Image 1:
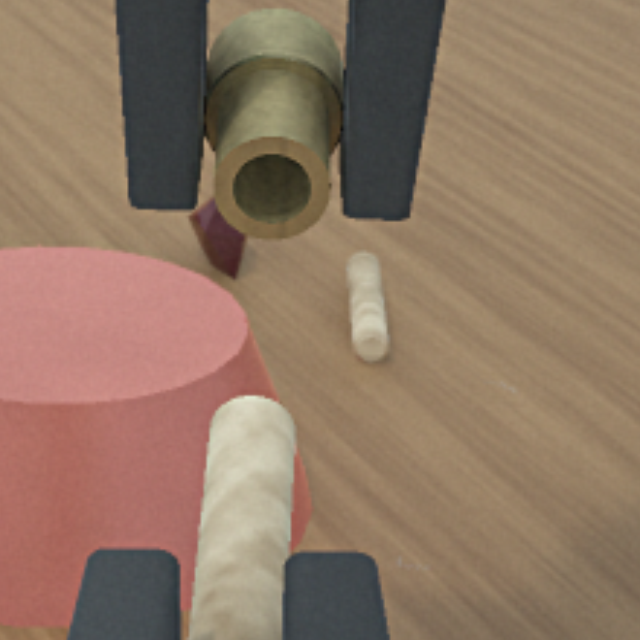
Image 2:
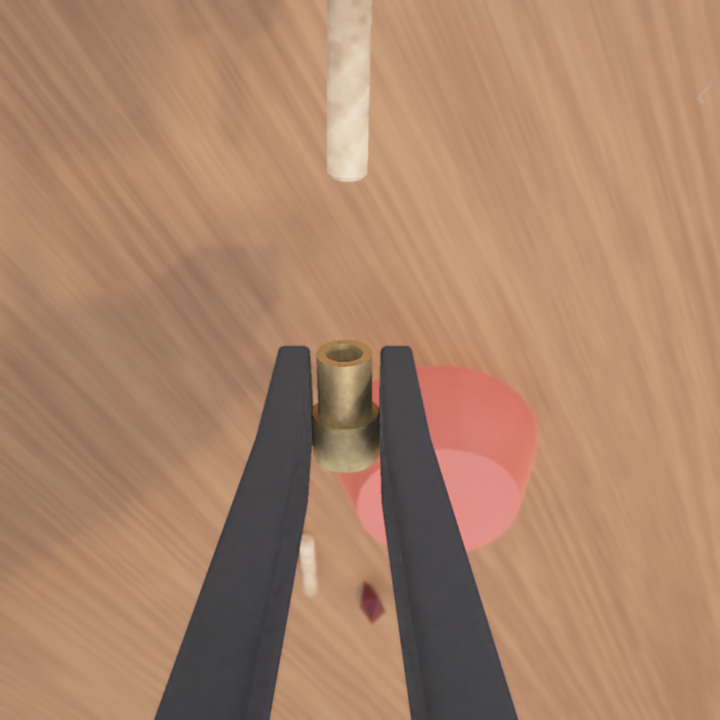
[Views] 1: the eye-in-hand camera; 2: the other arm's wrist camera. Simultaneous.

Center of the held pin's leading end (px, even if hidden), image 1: (253, 424)
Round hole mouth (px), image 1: (272, 189)
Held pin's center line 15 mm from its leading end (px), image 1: (244, 540)
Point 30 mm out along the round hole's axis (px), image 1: (268, 372)
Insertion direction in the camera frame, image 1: [0.03, -0.64, 0.77]
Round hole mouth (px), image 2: (344, 352)
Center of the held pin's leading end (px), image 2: (347, 177)
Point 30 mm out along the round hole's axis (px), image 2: (341, 201)
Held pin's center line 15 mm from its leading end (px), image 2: (348, 86)
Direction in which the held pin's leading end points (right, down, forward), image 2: [-0.02, 0.87, 0.48]
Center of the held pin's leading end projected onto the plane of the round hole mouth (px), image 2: (349, 345)
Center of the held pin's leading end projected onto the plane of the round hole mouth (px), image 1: (259, 215)
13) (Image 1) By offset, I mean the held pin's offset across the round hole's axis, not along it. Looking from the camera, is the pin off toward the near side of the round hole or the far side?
Far side
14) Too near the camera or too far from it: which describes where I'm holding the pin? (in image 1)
Too far from it.
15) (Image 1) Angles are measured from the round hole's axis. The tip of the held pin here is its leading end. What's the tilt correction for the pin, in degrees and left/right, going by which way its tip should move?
2° left
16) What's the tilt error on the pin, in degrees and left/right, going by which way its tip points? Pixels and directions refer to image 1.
2° right
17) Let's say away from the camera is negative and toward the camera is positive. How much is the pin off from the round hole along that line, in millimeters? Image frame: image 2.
-2.9 mm
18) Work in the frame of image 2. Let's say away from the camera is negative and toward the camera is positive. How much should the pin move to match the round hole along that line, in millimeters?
+2.9 mm
